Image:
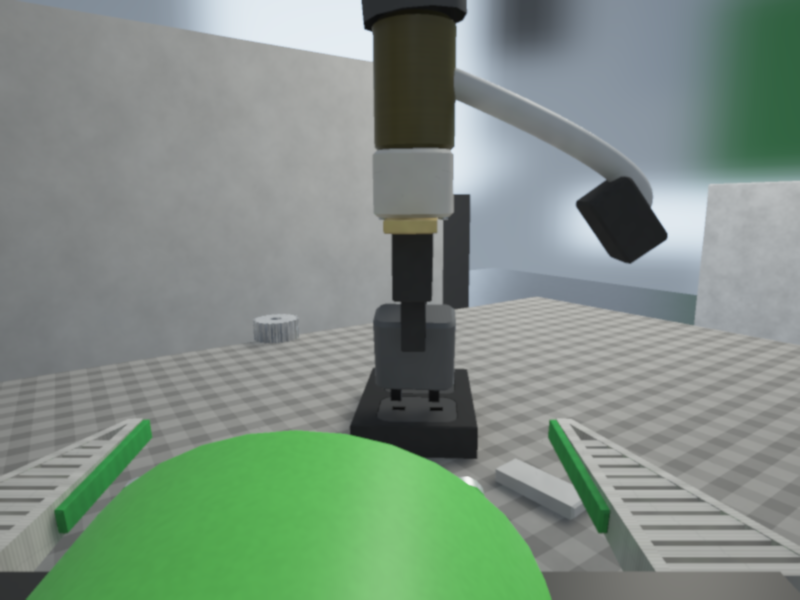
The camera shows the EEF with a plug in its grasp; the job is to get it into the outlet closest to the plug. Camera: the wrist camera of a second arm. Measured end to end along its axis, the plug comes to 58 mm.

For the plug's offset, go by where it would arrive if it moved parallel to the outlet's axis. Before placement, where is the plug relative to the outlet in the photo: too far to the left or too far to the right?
It's too far to the left.
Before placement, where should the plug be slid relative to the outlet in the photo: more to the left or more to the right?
It should be slid more to the right.
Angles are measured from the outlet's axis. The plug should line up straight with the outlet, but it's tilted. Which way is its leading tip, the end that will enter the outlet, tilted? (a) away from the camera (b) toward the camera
a
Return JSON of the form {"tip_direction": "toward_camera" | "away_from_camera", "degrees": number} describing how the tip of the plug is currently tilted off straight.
{"tip_direction": "away_from_camera", "degrees": 15}
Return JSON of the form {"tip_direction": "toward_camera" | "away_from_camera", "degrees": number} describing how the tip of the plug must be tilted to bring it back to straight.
{"tip_direction": "toward_camera", "degrees": 15}
